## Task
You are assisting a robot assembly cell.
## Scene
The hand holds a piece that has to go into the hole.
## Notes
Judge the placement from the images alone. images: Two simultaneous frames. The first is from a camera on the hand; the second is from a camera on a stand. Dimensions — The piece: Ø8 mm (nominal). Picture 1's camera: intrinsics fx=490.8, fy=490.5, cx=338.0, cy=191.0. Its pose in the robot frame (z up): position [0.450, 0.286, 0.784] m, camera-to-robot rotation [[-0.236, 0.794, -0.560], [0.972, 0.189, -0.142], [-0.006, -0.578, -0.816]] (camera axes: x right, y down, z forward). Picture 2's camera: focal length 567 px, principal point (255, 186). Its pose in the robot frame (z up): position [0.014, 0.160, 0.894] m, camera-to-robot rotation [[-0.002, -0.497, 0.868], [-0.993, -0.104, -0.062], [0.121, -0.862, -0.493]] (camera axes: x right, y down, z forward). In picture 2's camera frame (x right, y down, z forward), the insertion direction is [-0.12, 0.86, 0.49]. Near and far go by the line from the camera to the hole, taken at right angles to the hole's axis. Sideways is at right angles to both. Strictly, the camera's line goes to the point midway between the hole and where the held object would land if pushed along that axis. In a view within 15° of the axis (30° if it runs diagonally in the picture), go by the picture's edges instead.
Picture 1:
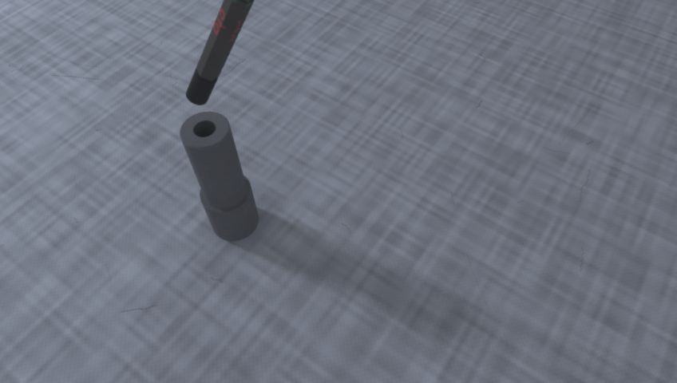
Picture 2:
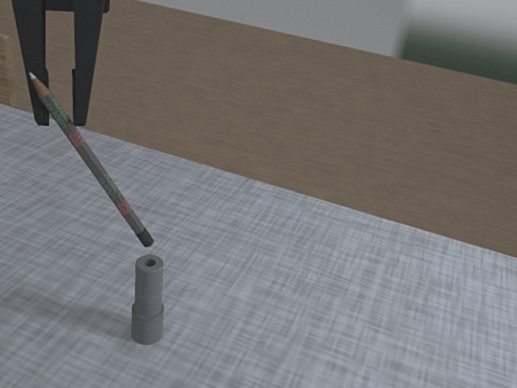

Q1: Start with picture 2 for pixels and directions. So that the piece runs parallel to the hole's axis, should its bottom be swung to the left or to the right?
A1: left

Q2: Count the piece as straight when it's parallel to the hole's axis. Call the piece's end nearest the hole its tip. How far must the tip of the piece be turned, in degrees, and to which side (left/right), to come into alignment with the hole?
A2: 29 degrees, left

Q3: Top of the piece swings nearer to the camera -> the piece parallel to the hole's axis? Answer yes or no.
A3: no

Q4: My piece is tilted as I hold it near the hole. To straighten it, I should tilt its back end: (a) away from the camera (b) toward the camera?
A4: a

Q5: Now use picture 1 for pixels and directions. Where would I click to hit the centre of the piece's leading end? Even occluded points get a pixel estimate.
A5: (196, 98)

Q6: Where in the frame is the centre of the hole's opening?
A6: (204, 128)

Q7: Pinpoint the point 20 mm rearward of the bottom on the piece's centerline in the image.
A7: (212, 59)

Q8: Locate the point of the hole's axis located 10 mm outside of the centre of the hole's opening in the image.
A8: (198, 110)

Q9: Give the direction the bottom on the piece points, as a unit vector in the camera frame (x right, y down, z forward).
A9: [-0.49, 0.51, 0.71]

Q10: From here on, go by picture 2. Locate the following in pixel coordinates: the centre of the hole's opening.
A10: (149, 262)

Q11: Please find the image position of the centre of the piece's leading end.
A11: (149, 243)

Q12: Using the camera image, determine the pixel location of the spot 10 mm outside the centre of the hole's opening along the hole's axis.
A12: (150, 251)

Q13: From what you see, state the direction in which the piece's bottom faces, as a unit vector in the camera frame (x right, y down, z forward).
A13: [0.37, 0.74, 0.57]

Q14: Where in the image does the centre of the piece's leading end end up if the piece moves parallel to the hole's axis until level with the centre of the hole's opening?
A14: (148, 262)

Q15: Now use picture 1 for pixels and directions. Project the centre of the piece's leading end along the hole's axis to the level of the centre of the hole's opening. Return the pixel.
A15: (206, 128)
